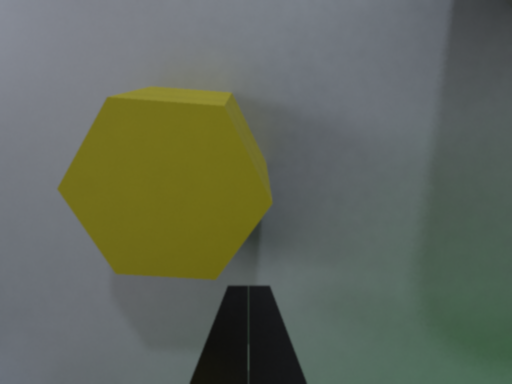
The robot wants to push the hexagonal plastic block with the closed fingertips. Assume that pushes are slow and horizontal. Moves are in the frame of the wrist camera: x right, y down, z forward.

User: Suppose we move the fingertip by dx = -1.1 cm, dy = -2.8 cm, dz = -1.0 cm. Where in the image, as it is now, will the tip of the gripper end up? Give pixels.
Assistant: (215, 218)

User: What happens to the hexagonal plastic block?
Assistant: It slides along with almost no turn.

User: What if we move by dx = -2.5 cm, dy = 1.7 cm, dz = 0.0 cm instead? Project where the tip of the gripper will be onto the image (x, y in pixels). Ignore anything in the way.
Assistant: (177, 345)

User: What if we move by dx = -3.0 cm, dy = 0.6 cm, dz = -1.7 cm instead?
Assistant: (150, 330)

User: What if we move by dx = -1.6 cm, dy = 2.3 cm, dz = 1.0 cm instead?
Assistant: (206, 350)
